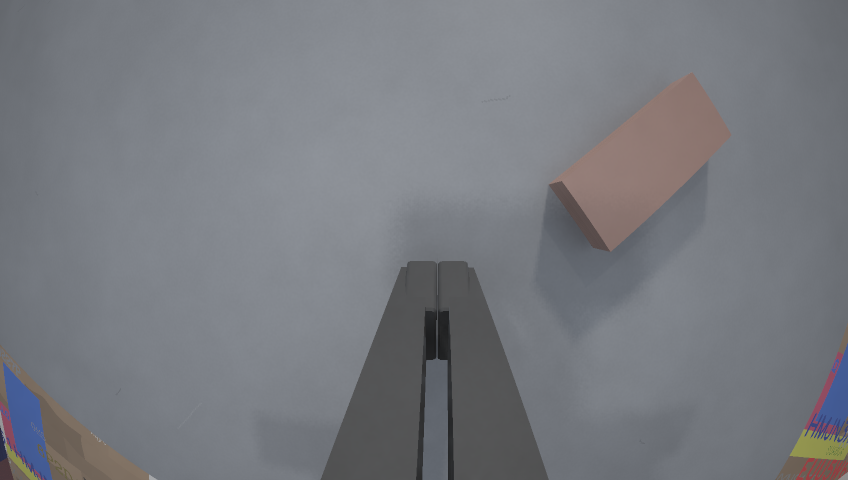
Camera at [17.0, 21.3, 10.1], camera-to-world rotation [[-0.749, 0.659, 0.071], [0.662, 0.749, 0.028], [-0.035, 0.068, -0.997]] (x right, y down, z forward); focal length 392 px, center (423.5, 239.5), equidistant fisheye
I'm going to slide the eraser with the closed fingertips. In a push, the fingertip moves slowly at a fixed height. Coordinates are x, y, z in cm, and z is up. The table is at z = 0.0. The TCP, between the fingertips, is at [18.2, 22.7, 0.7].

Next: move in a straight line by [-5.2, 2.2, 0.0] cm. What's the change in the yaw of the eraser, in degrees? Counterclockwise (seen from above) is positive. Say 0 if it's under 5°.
23

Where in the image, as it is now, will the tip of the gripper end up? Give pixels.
[640, 214]

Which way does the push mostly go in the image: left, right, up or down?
right

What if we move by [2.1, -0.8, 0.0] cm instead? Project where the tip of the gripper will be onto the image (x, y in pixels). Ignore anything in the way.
[353, 316]

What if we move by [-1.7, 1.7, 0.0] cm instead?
[534, 292]

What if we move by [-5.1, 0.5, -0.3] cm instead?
[598, 167]
